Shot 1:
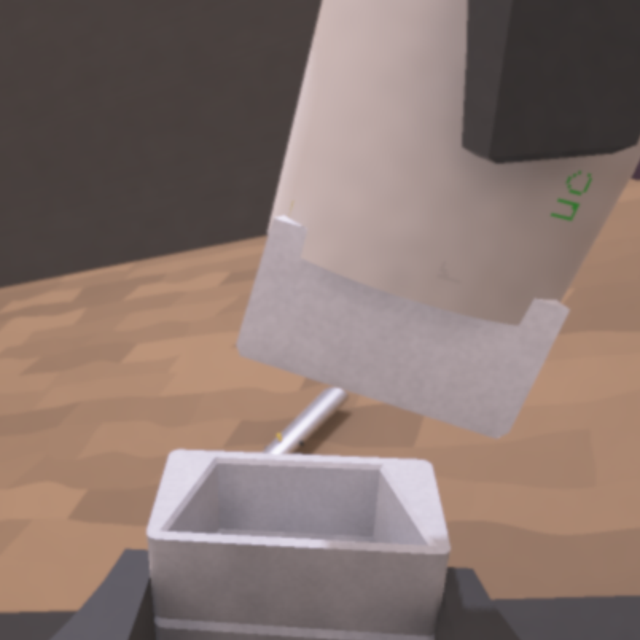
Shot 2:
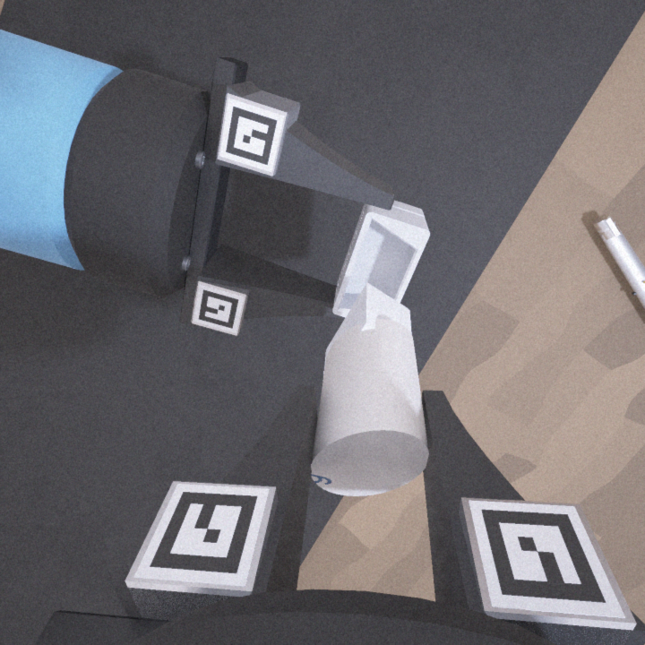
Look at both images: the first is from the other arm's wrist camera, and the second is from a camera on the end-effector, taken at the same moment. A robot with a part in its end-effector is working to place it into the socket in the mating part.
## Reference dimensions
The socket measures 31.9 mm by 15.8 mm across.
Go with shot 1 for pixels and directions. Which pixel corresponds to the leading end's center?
(367,374)

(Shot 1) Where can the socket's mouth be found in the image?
(296,496)

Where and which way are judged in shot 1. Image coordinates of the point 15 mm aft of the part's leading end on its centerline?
(415,251)

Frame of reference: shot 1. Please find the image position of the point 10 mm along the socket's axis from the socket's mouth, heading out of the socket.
(299,431)

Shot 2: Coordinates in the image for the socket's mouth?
(378,274)

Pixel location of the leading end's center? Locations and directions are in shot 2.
(368,323)

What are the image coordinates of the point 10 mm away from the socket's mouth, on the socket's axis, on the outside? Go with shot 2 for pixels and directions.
(378,288)

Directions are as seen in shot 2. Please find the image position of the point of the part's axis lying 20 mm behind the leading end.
(367,380)

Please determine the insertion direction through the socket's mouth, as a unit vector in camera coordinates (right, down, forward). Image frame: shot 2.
[0.10, -0.51, 0.86]

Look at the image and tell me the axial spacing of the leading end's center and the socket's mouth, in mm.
18

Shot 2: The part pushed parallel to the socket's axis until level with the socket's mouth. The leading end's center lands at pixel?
(369,295)

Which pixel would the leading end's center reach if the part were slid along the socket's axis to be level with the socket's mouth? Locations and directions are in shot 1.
(356,501)

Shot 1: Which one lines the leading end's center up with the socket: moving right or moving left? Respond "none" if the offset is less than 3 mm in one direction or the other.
left

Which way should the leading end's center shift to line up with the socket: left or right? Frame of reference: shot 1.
left

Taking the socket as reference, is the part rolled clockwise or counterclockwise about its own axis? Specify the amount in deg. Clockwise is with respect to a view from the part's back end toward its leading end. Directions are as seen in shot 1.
5° clockwise

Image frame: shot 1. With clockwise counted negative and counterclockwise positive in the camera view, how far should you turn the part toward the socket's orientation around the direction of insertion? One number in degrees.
+5°

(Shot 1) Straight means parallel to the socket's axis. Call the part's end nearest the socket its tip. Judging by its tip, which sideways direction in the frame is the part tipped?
Left

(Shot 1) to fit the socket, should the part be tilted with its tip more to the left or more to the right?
right

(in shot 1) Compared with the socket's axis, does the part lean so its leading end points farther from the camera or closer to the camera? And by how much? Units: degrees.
7° closer

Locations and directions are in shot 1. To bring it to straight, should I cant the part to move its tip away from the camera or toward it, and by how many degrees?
Tip away from the camera, 7°
